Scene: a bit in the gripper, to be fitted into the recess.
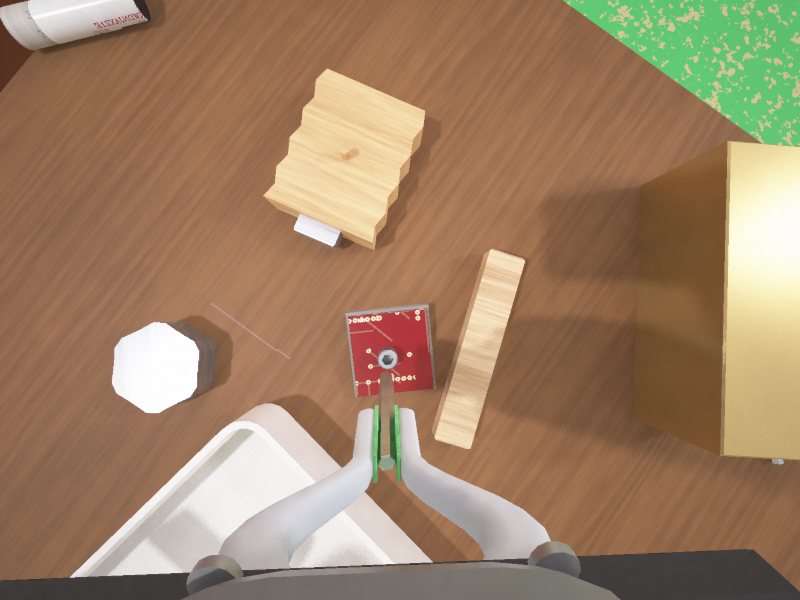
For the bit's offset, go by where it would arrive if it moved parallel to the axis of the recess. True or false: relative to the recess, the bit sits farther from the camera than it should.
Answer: False
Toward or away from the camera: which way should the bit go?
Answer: Away from the camera
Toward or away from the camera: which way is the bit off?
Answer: Toward the camera
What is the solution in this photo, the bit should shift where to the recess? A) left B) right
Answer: B
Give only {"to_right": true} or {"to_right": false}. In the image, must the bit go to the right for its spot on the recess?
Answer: {"to_right": true}
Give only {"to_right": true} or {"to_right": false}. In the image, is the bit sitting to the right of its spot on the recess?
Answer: {"to_right": false}
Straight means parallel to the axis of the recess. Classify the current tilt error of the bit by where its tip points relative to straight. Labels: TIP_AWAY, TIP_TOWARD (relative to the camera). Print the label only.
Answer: TIP_TOWARD
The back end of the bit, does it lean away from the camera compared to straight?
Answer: Yes
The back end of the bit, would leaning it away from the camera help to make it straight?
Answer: No
